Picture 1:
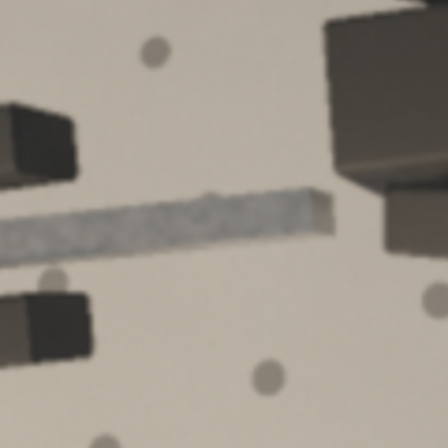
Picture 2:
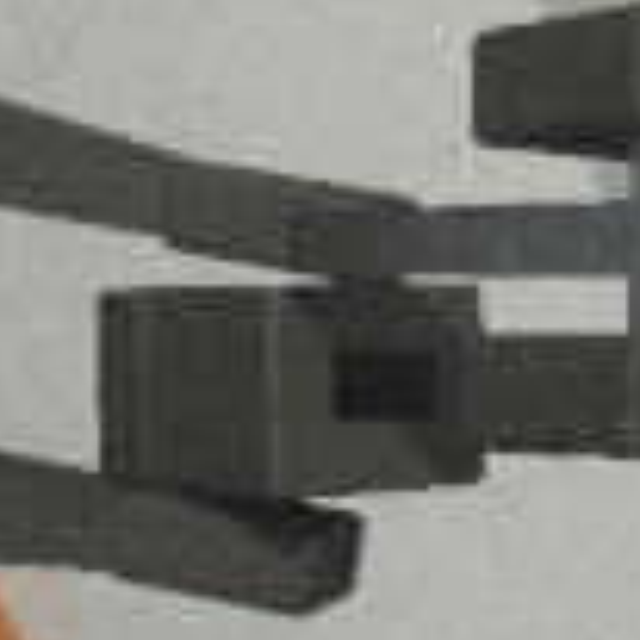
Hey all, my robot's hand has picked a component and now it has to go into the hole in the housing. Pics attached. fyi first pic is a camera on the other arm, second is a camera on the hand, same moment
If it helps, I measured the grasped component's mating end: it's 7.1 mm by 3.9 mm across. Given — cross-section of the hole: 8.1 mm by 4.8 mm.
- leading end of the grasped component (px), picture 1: (323, 212)
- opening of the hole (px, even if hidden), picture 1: (352, 114)
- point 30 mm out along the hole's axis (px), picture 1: (44, 154)
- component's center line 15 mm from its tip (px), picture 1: (159, 229)
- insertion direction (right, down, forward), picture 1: [0.98, -0.12, -0.19]
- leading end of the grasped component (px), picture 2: (336, 245)
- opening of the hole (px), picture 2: (383, 388)
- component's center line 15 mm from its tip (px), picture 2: (478, 243)
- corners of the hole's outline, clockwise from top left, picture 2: (330, 353), (433, 349), (434, 422), (332, 428)
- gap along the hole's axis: 0.2 cm
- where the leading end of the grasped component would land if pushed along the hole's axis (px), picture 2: (319, 246)
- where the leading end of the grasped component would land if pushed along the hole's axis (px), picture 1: (346, 209)
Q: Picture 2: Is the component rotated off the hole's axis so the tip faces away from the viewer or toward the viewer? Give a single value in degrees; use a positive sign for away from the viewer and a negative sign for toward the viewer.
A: 0
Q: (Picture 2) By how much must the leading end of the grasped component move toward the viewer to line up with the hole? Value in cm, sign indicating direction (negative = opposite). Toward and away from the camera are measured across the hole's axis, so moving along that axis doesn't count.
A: -0.5
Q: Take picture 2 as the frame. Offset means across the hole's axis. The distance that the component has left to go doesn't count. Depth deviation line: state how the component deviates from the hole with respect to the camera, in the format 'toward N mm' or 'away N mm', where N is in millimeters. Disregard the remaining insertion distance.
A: toward 5 mm
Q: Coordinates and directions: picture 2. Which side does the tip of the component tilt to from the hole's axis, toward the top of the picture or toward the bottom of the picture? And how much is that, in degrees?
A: 1° up
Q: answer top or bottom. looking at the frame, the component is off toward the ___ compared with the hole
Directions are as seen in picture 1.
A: bottom
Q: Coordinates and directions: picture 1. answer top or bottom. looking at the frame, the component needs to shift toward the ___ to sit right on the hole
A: top
